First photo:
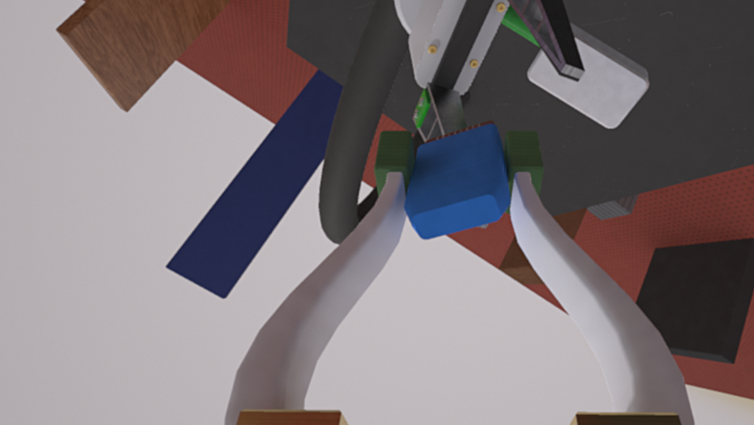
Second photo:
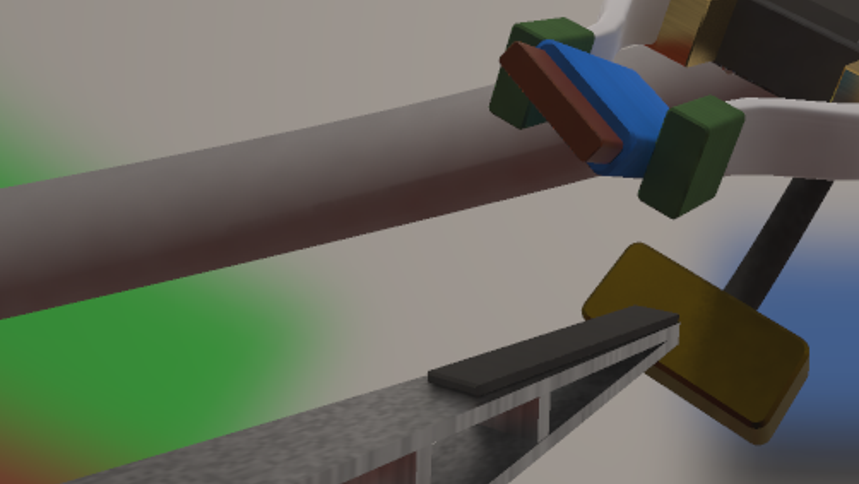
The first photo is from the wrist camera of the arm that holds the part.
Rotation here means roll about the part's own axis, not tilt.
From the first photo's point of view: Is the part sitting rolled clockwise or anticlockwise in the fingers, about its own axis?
anticlockwise

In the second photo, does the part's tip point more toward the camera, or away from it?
toward
